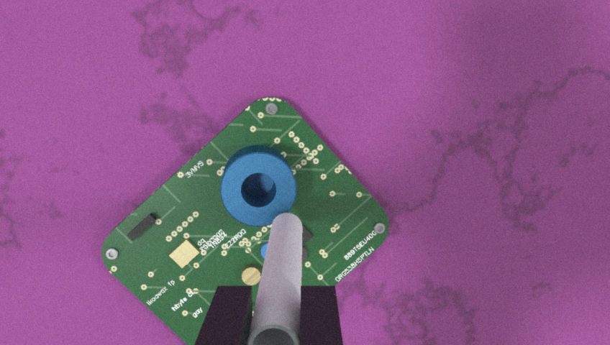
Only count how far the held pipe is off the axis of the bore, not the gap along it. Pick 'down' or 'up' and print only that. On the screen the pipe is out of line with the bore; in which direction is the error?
down

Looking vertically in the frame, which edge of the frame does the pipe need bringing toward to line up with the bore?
The top edge

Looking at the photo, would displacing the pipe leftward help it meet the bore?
Yes

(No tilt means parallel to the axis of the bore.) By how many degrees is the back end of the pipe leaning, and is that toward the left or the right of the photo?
6°, toward the left.
